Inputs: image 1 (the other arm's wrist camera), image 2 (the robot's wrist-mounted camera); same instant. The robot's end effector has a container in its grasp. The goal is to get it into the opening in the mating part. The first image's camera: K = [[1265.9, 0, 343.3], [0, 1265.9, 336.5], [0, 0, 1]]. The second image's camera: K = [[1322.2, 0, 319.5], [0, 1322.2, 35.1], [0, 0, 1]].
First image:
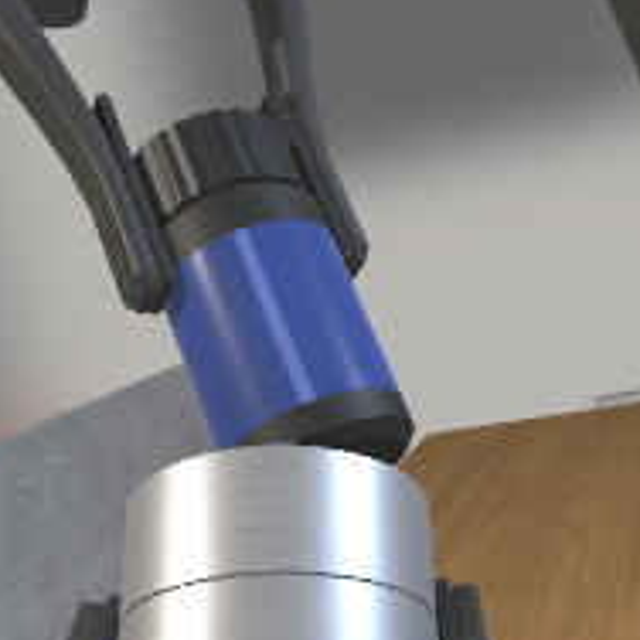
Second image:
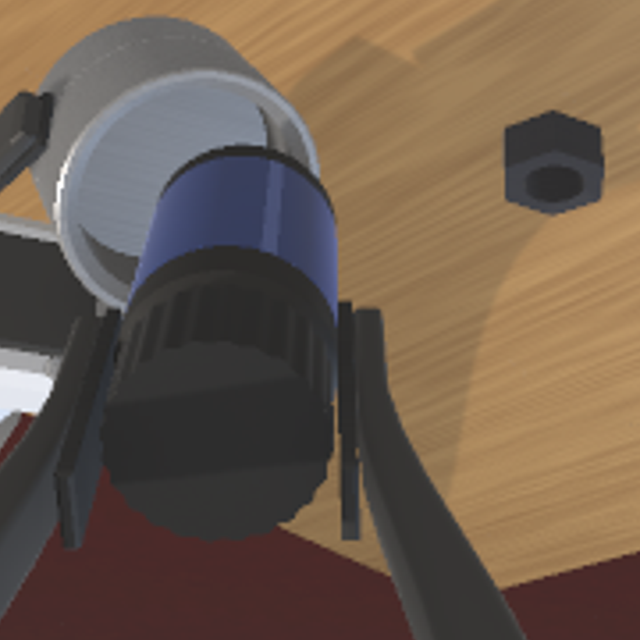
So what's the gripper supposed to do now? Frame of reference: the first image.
Swing the container's back end 20° right and 7° away from the camera, pivoting on its leading end. Shift the container 7.0 mm left. Then push it straight in.
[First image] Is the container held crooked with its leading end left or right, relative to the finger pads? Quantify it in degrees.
0°
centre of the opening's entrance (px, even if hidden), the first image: x=278, y=512
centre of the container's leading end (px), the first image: x=330, y=476
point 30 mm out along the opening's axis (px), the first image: x=277, y=322
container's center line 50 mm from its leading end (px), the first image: x=210, y=178
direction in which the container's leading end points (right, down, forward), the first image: [0.36, 0.85, -0.39]
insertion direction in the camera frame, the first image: [0.03, 0.85, -0.53]
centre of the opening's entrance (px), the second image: x=193, y=199
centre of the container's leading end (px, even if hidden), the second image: x=245, y=223
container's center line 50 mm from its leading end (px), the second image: x=218, y=426
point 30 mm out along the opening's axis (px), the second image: x=256, y=292
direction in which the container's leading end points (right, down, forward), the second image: [0.01, -0.31, 0.95]
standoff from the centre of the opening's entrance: 4.7 mm
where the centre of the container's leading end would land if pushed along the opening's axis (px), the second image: x=236, y=210
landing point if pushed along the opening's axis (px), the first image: x=331, y=509
